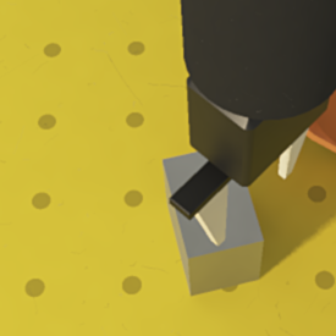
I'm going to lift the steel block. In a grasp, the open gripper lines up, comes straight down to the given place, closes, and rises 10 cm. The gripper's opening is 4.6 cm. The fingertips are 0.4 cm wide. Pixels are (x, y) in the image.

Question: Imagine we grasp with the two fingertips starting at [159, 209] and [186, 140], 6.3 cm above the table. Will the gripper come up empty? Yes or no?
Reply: Yes
